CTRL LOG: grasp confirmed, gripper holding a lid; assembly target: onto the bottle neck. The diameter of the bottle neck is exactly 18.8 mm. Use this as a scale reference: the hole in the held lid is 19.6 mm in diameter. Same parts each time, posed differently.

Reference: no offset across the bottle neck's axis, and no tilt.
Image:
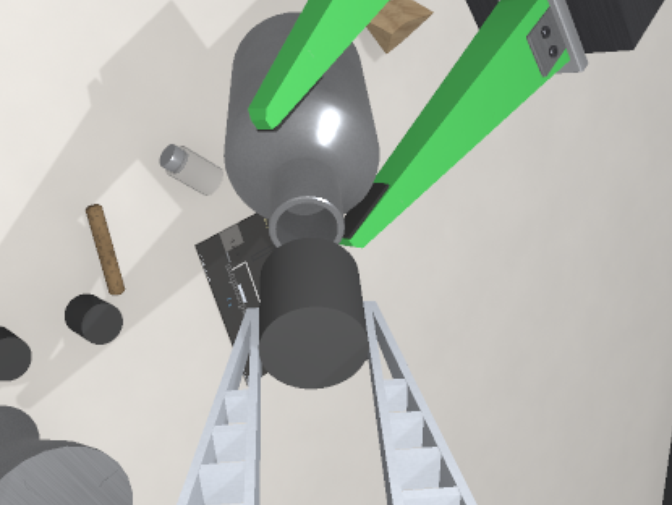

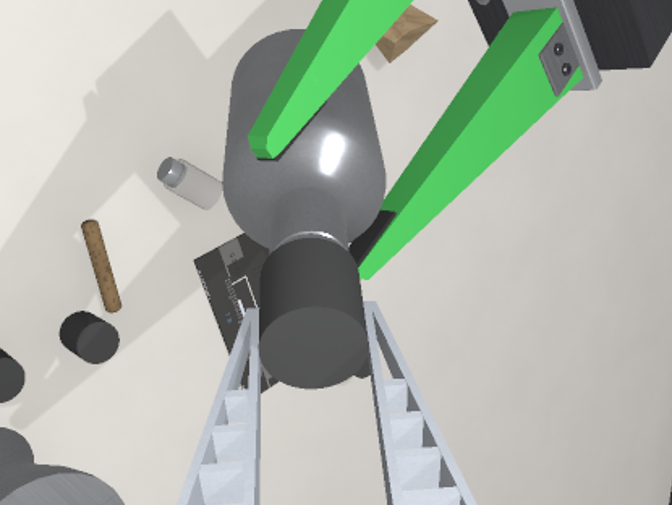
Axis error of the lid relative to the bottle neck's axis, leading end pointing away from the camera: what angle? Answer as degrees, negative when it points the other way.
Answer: 0

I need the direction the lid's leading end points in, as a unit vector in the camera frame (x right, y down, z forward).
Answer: [-0.09, -0.59, 0.80]

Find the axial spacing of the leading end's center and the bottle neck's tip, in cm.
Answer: 0.50

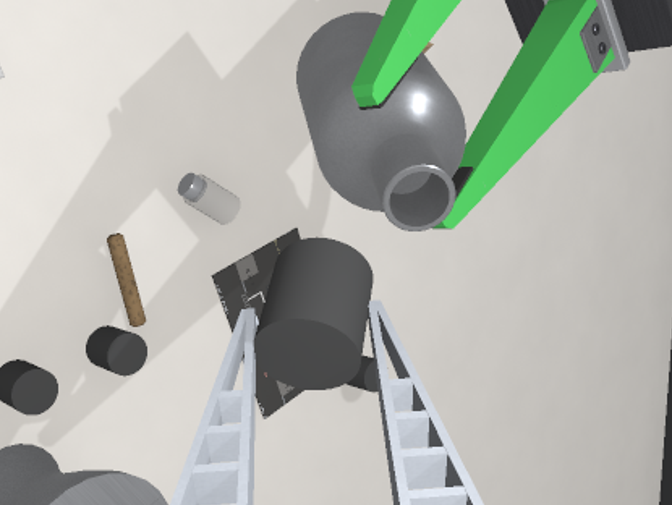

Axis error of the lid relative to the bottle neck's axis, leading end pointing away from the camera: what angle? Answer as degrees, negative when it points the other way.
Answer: -7

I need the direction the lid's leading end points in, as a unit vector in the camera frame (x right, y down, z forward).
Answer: [0.11, -0.69, 0.71]

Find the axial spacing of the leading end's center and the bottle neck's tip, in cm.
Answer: 2.17

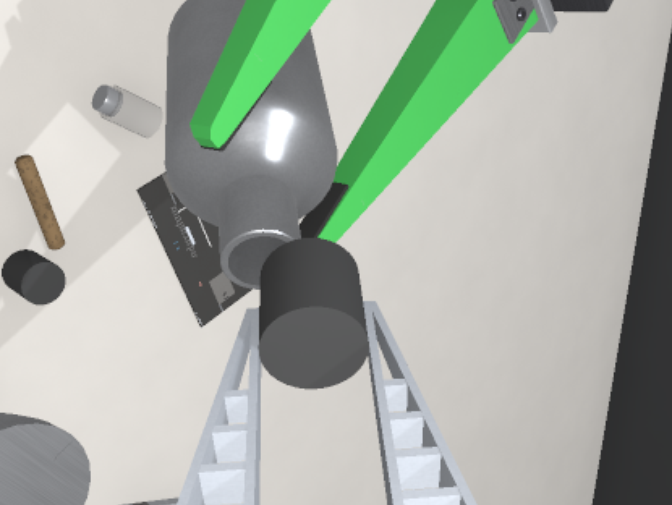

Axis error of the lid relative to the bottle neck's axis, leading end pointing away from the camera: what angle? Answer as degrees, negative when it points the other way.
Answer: +9

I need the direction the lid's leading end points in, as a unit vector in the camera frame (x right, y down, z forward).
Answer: [-0.09, -0.59, 0.80]

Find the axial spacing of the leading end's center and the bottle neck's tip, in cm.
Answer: 0.30

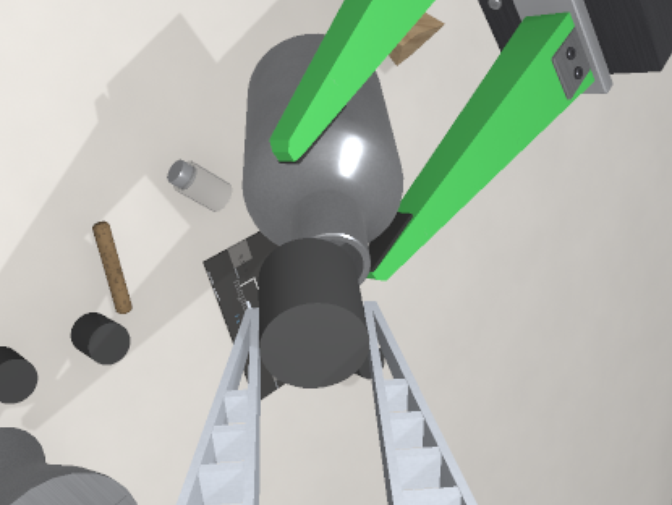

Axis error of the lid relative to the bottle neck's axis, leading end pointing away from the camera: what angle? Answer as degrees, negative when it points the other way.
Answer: +2

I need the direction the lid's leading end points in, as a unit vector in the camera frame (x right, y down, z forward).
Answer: [-0.12, -0.56, 0.82]

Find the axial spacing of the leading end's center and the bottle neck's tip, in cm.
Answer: 0.70
